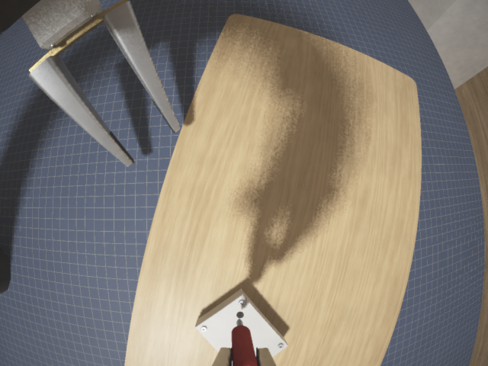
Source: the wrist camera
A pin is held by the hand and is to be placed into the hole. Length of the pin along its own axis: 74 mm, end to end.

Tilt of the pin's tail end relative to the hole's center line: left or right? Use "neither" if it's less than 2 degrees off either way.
neither
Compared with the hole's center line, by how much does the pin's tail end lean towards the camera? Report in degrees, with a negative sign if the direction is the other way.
-3
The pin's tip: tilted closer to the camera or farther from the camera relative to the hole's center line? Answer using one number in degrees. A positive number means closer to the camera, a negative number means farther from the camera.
3
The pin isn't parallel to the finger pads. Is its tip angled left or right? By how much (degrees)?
Left, 4 degrees
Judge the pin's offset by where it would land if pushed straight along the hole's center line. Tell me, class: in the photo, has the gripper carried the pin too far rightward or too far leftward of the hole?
It has carried it too far leftward.
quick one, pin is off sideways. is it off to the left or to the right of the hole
to the left
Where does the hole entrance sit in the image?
(240, 314)
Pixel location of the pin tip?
(239, 318)
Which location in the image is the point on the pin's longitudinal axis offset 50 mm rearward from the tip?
(243, 350)
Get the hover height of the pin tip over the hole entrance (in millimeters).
9 mm
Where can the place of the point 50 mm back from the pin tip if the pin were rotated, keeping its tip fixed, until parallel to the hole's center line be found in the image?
(244, 346)
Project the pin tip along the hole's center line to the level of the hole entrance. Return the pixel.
(238, 314)
